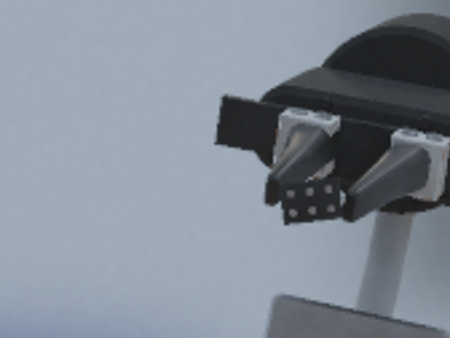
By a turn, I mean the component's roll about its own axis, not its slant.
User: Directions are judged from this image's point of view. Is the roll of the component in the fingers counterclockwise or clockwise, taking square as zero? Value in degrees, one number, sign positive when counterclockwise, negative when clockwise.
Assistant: 18
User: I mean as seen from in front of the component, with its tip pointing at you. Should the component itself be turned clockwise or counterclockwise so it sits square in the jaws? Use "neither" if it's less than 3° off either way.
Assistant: clockwise
